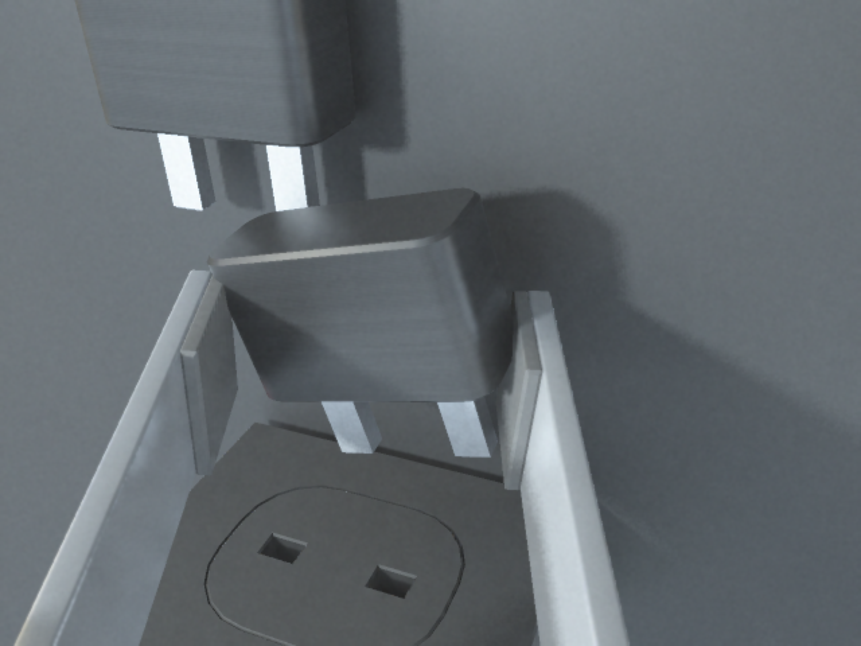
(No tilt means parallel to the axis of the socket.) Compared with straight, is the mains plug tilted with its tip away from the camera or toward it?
It's tilted with its tip toward the camera.
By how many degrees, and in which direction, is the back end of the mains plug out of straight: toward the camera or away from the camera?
4°, away from the camera
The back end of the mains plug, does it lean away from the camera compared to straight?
Yes
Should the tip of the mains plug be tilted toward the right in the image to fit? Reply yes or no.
no
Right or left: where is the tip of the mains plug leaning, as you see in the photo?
right
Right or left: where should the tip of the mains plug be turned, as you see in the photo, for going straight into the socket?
left
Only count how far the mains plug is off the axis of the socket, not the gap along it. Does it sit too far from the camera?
Yes.
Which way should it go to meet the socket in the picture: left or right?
Left
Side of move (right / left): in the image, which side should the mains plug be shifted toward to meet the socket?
Left
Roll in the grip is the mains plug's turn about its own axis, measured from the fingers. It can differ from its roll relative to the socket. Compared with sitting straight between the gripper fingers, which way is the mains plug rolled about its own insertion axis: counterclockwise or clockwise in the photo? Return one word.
clockwise
